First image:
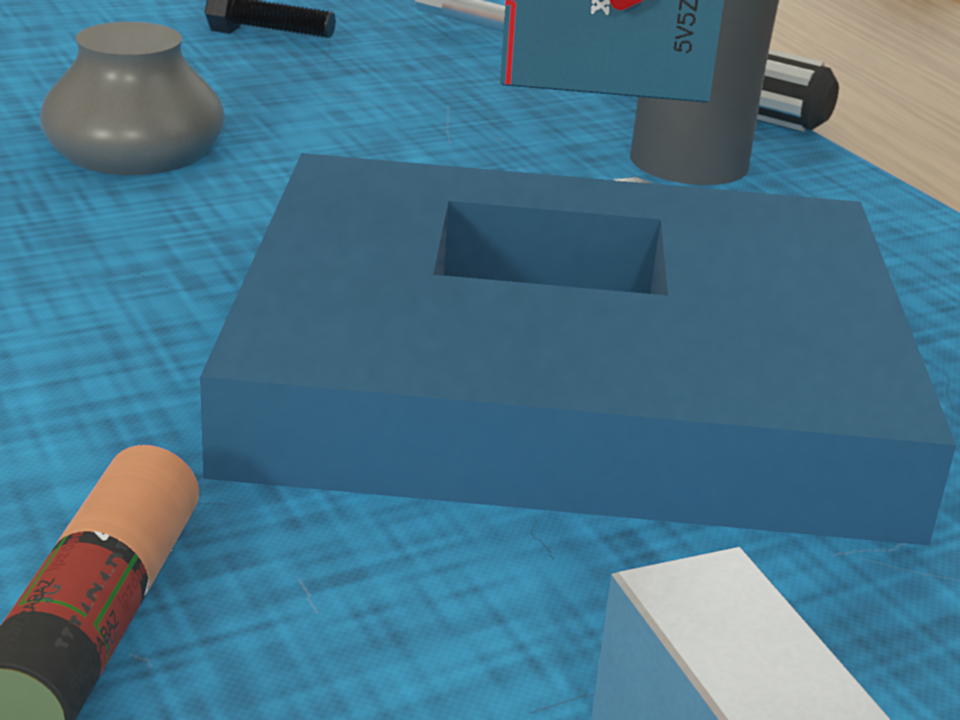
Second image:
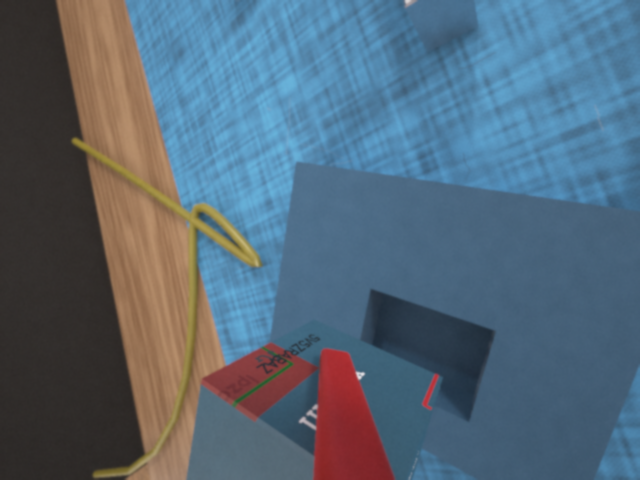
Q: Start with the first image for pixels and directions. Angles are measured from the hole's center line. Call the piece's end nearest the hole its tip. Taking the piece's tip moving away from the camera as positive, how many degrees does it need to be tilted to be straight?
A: -2°
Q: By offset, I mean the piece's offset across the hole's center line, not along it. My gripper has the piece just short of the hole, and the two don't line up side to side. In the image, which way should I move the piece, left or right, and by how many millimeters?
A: Left, 6.1 mm
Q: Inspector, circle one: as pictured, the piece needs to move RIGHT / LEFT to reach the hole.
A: Left
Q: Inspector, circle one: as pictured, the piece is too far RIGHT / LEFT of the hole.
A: Right
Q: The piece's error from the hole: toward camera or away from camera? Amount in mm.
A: Toward camera, 1.0 mm.
